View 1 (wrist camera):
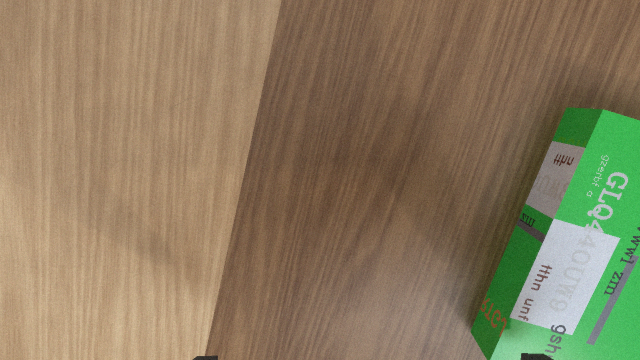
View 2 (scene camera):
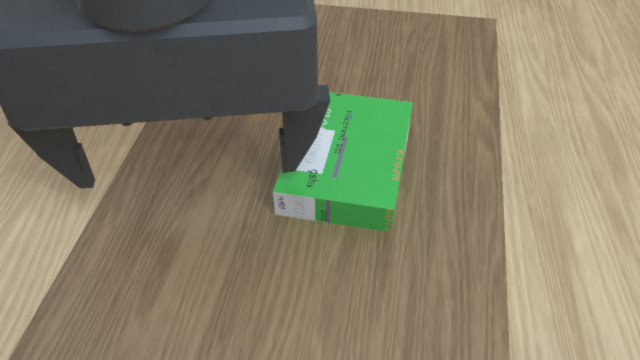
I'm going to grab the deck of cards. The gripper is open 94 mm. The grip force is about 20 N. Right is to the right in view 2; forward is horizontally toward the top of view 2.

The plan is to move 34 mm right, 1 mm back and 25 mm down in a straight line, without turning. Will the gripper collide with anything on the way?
Yes.
